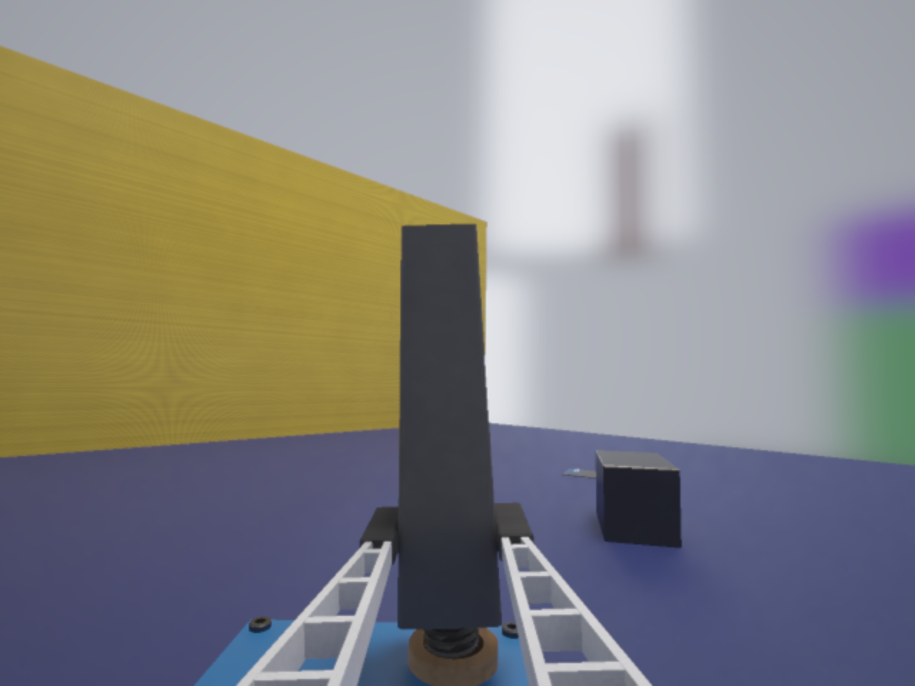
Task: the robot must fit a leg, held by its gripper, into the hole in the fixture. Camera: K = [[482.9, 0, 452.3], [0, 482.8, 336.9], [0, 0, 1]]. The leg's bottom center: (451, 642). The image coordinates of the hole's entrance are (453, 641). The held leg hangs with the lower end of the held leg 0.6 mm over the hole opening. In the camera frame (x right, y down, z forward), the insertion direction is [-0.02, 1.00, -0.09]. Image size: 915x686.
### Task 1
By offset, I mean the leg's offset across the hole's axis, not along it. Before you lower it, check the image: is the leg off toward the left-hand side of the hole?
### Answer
Yes
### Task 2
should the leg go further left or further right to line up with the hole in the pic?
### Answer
further right
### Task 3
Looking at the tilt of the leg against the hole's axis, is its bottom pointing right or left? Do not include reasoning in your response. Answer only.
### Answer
Right
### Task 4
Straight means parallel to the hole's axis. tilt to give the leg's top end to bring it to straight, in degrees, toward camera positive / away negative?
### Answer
-3.2°
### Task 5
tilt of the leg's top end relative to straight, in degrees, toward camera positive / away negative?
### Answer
+3.2°
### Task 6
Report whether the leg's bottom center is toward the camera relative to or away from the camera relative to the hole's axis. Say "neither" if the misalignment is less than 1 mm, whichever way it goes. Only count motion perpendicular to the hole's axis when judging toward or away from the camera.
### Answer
Toward
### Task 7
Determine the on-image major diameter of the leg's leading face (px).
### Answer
51 px
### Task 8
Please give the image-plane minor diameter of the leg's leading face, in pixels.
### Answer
31 px
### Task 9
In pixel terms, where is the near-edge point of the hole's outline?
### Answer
(453, 659)
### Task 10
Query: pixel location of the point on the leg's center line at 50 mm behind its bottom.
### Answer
(446, 464)
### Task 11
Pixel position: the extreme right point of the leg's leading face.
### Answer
(476, 641)
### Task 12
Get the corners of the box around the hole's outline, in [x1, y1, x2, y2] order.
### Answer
[423, 626, 483, 659]
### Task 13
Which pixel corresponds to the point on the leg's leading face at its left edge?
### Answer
(425, 642)
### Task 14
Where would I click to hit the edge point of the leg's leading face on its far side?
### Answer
(451, 627)
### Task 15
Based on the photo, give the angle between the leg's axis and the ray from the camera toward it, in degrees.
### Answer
59.5°
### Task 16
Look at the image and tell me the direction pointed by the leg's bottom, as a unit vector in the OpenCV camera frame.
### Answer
[0.03, 1.00, -0.03]
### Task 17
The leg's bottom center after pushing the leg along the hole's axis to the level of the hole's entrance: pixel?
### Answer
(451, 644)
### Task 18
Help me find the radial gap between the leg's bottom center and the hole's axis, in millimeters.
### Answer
1.7 mm
